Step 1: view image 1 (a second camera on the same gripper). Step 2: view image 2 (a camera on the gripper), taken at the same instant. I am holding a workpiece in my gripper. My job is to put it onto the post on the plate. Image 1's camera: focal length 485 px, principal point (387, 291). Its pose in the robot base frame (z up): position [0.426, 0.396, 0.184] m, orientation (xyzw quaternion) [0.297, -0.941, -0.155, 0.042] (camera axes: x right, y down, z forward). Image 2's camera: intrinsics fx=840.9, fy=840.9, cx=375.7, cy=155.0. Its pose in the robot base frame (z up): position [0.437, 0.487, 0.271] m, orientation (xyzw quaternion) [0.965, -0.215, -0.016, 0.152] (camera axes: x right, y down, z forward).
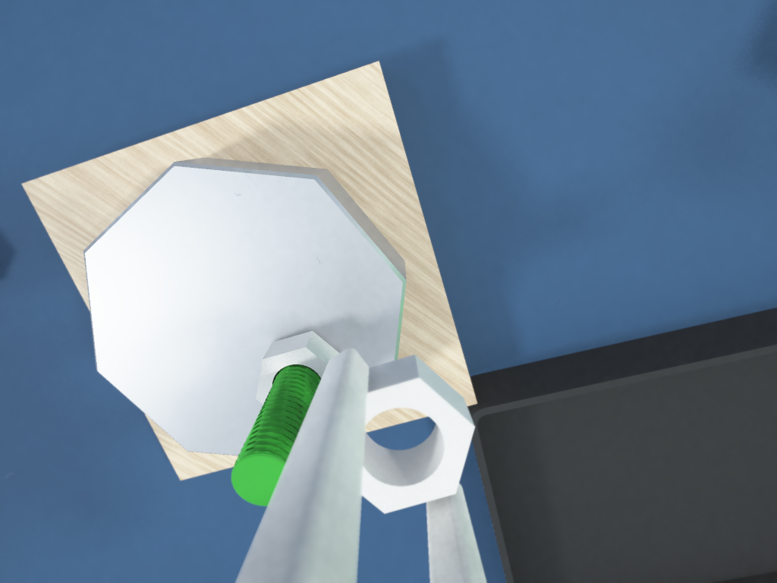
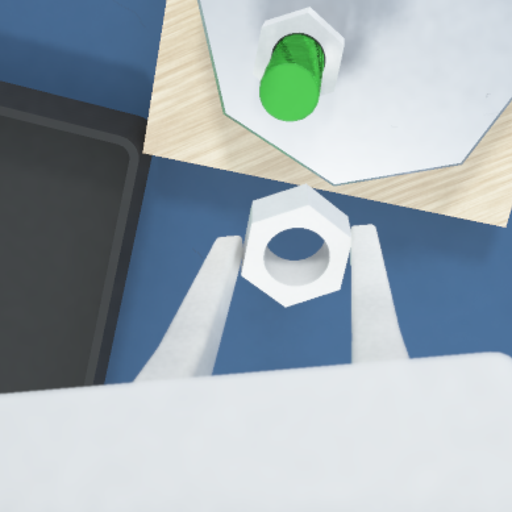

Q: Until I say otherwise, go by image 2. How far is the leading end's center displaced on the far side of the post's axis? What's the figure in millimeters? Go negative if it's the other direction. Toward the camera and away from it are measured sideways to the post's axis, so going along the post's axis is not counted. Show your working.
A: Image 2: leading end at (295, 232), post at (288, 93)
Image 1: leading end at (399, 415), post at (262, 481)
Let g be the gap along the axis, d the offset away from image 2's camera, and s the offset to the right in image 2
s ≈ 6.4 mm
In image 2 it looks 26.6 mm out along the axis: 0.24 g + 0.97 d - 0.08 s = 26.6
In image 1 it looks -15.8 mm out along the axis: 0.67 g - 0.47 d - 0.57 s = -15.8
Solving: g = 1.3 mm, d = 27.6 mm
Answer: 27.6
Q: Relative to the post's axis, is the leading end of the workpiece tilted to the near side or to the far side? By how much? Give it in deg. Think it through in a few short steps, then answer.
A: Leading end at (295, 232)
10 mm back along its center line: (296, 256)
If it were straight, that would be at (292, 253)
The difference has a component of 2.6 px to the far side
At about 4.84 px/mm, that's 2.6 / 4.84 = 0.5 mm
Its back end leans asin(0.5 / 10) = 3° that way, so its leading end points to the near side
Answer: near side, 3 deg
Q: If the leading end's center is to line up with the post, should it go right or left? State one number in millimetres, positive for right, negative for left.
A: -6.4
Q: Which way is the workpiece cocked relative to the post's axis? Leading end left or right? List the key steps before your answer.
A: Leading end at (295, 232)
10 mm back along its center line: (296, 256)
If it were straight, that would be at (292, 253)
The difference has a component of 5.3 px right
At about 5.28 px/mm, that's 5.3 / 5.28 = 1.0 mm
Its back end leans asin(1.0 / 10) = 6° that way, so its leading end points left
Answer: left
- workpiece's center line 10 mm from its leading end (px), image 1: (401, 447)
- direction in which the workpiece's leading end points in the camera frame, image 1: [-0.01, -0.21, 0.98]
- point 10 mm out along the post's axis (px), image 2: (285, 106)
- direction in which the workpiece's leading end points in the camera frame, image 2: [-0.12, -0.37, 0.92]
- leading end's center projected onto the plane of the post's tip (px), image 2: (295, 230)
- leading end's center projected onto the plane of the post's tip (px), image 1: (399, 411)
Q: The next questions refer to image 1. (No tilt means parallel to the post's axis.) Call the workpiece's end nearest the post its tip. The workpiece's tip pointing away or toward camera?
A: away
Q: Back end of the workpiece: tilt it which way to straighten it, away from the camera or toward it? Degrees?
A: Away from the camera, 7°
